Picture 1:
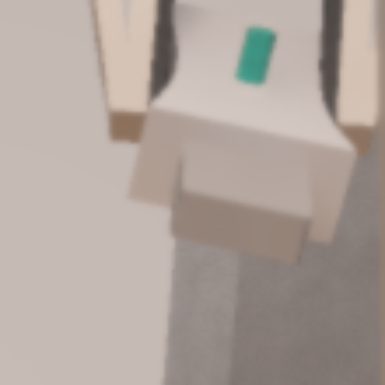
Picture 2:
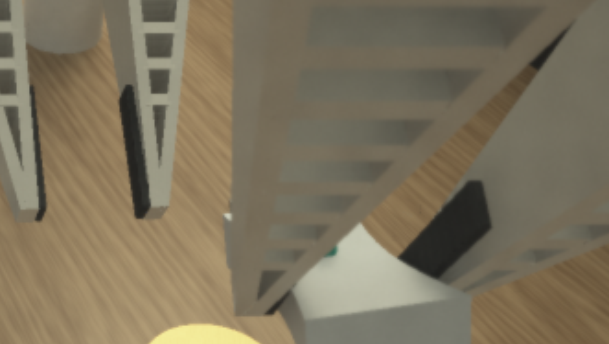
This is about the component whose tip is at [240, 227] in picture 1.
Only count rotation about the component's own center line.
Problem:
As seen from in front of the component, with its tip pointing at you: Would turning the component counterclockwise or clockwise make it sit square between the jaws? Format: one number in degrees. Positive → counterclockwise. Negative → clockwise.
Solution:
+9
